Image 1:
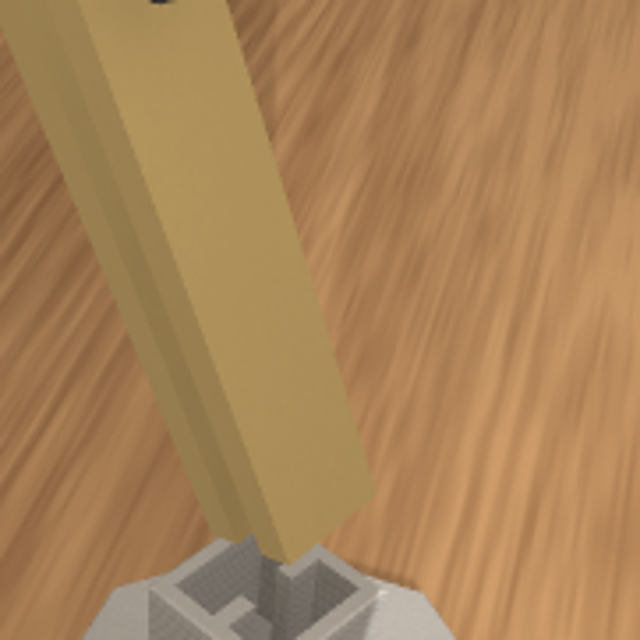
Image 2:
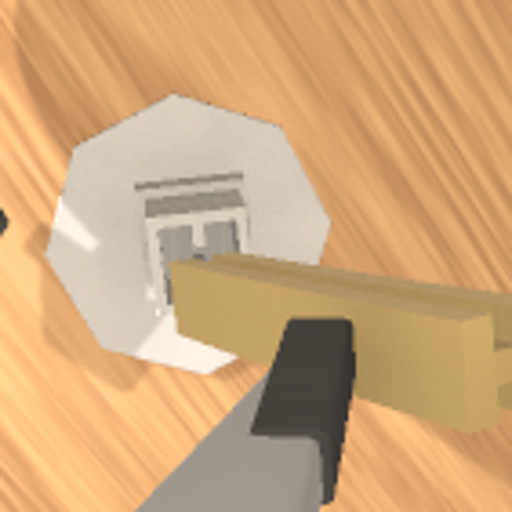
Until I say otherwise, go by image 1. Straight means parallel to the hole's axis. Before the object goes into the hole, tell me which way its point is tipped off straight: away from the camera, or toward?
Toward
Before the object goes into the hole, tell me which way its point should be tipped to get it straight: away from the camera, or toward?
Away
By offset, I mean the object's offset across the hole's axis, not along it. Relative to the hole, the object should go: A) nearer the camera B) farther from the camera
A
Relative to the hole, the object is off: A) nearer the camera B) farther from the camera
B
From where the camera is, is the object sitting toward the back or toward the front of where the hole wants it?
back
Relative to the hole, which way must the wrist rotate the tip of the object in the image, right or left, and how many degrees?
Left, 21.5 degrees
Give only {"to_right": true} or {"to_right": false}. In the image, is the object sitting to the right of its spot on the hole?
{"to_right": true}
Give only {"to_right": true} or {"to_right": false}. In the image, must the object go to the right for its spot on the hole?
{"to_right": false}
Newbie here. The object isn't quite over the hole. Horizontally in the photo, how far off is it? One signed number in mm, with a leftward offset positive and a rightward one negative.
-2.1 mm
